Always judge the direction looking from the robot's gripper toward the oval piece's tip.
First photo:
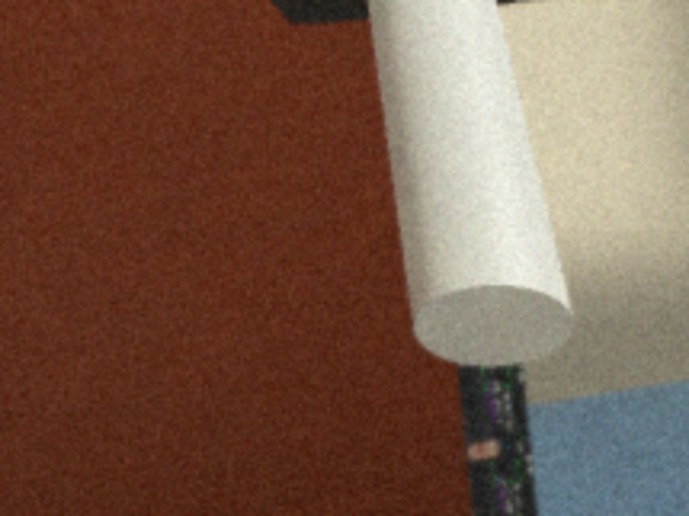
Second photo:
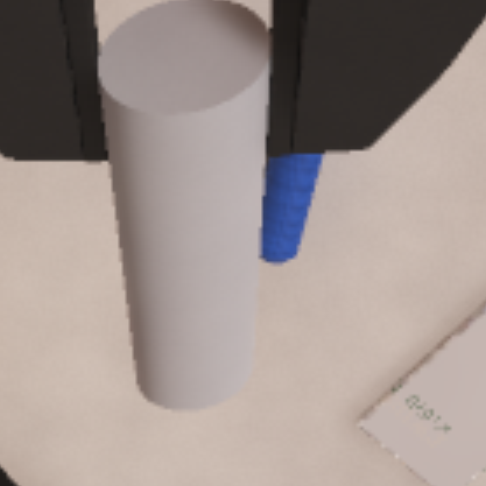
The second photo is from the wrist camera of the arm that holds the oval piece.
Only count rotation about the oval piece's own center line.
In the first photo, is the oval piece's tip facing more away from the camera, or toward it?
Toward

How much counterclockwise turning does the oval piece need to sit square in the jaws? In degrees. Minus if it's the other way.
-14
